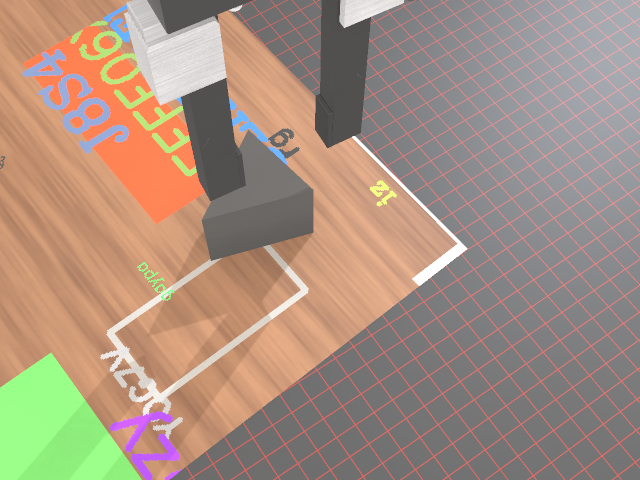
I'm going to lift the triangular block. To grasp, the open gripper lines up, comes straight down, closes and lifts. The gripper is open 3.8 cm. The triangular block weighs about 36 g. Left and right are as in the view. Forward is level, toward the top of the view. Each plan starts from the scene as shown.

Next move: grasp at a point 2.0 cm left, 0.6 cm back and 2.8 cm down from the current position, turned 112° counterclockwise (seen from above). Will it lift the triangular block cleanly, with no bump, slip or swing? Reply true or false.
true

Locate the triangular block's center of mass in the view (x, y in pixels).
(257, 201)

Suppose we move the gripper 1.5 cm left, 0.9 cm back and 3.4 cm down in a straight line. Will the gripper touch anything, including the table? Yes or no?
Yes

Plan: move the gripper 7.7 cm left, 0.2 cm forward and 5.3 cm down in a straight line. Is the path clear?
No.

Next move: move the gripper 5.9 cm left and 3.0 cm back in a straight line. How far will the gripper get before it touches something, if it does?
All the way
